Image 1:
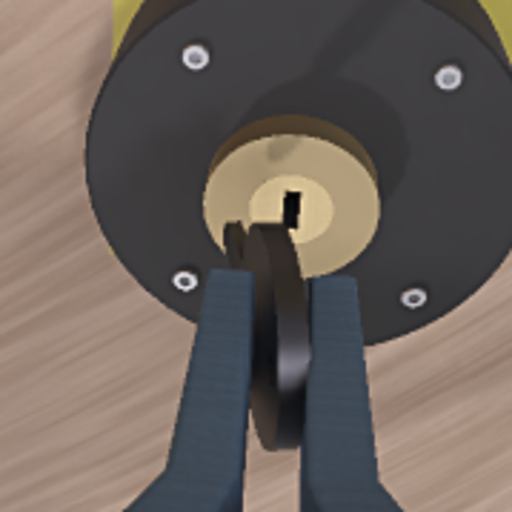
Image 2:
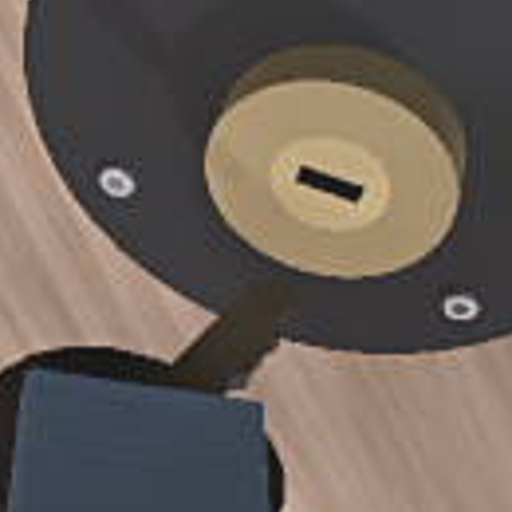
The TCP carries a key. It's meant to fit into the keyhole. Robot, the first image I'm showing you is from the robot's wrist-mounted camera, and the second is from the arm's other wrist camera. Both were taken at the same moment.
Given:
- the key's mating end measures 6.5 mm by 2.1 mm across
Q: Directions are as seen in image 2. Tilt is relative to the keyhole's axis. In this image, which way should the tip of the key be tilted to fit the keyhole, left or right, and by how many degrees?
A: Left, 14 degrees

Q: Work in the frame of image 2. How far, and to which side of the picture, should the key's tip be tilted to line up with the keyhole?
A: 14° to the left

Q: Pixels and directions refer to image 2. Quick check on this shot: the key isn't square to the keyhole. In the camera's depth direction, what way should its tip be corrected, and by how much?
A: Toward the camera, 13°

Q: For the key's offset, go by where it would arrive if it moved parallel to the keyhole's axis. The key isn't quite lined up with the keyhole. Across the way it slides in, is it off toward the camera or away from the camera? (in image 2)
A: away

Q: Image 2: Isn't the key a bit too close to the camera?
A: No

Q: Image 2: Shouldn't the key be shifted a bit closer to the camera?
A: Yes
